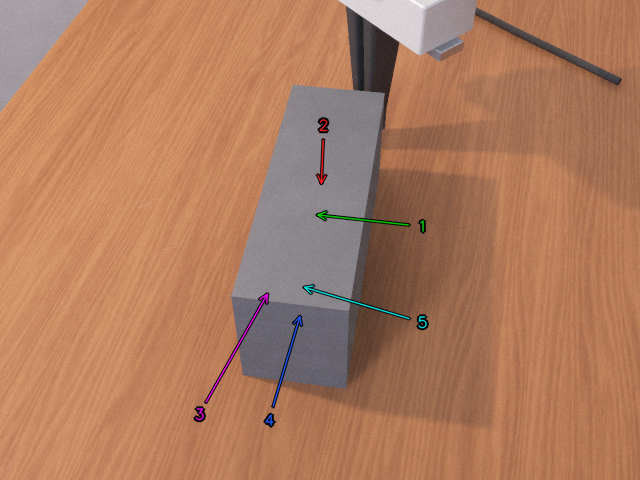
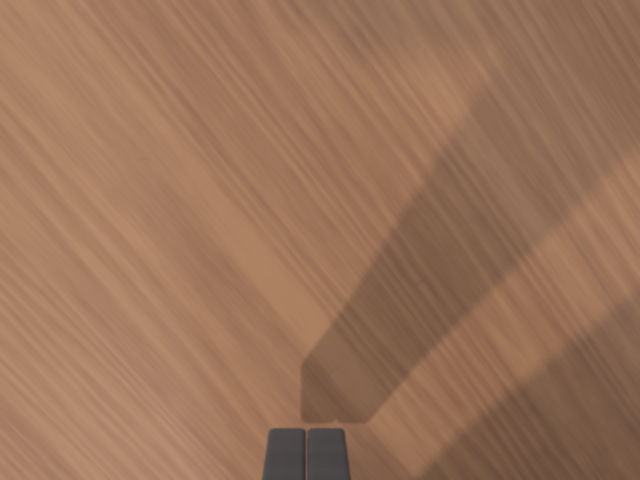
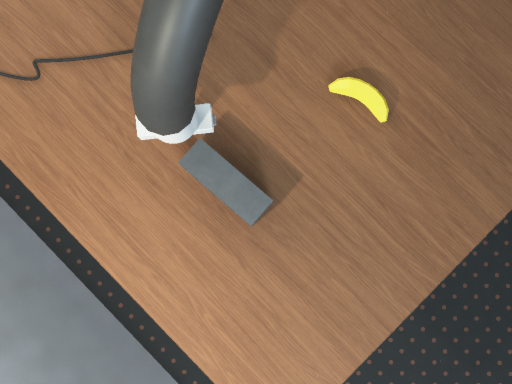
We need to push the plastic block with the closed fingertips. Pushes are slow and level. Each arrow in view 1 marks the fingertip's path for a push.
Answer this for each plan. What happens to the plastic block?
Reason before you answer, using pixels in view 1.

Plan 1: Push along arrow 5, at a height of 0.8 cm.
Center of mass: (317, 226)
Path: (409, 318) to (304, 287)
Looking along the push, its line passes 2.3 cm left of the center of mass.
Pushing on the left turns it clockwise.
Answer: It slides, and turns clockwise by about 25° (seen from above).
